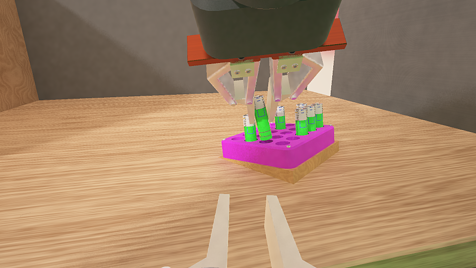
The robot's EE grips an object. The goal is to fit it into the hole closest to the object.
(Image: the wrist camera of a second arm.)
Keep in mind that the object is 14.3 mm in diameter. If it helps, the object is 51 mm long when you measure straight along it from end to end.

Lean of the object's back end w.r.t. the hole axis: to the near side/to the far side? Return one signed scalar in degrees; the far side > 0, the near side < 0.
-2
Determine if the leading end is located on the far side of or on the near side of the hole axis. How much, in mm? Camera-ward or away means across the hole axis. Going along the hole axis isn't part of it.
Unclear from this view: probably between 15.0 mm to the near side and 4.0 mm to the far side. A closer look or another angle would help.
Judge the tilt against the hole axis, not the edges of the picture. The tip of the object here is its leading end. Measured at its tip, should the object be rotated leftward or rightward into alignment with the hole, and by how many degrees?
Leftward, 7°
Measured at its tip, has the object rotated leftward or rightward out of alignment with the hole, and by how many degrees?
Rightward, 7°
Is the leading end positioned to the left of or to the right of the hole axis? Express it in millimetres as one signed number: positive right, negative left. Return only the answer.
0.6
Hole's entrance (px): (266, 141)
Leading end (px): (266, 138)
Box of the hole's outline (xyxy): [259, 139, 273, 143]
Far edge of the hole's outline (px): (265, 139)
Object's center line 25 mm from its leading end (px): (261, 118)
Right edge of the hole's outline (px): (273, 140)
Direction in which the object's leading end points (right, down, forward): [0.24, 0.94, 0.23]
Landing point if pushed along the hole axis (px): (266, 141)
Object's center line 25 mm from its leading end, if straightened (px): (264, 117)
